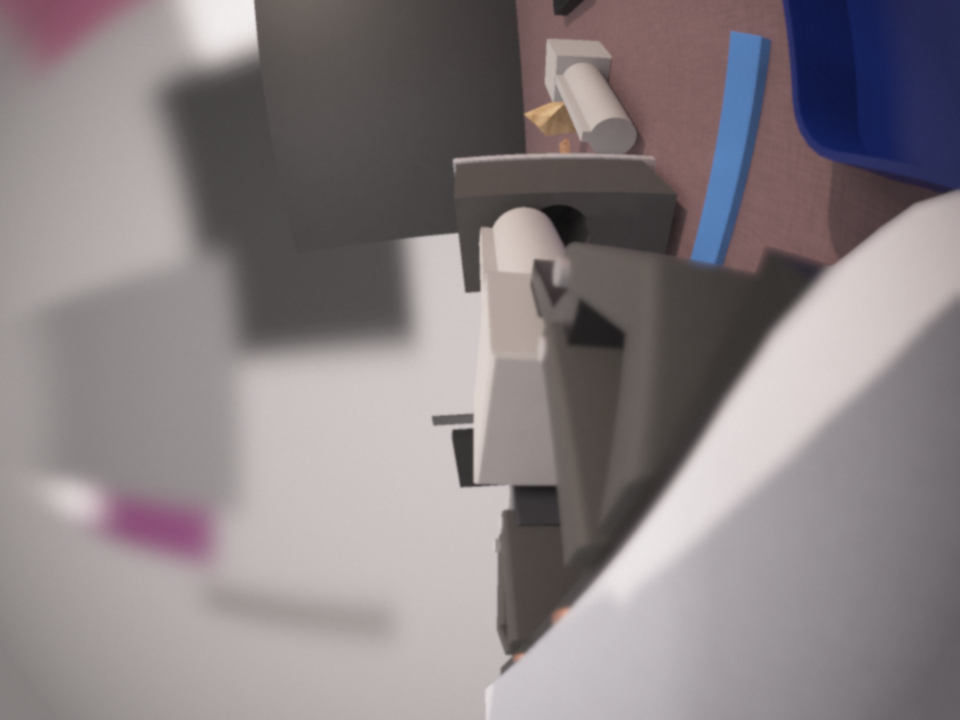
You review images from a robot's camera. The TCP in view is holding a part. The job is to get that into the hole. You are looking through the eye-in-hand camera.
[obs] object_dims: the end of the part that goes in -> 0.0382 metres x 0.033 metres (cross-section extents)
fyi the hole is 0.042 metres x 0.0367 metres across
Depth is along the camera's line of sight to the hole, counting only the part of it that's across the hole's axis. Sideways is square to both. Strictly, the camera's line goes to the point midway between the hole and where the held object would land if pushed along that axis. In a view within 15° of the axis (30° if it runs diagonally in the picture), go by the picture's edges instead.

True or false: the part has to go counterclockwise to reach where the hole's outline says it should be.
True.

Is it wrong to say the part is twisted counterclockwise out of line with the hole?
Yes

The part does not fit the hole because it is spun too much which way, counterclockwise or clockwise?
clockwise

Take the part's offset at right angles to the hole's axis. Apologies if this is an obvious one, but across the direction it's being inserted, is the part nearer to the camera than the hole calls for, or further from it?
nearer

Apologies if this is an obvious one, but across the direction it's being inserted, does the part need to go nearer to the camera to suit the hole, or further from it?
further

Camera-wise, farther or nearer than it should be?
Nearer

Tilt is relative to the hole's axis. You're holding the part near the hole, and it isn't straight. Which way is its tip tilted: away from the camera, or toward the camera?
away

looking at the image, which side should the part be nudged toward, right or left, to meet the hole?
right

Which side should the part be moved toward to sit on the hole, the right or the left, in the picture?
right
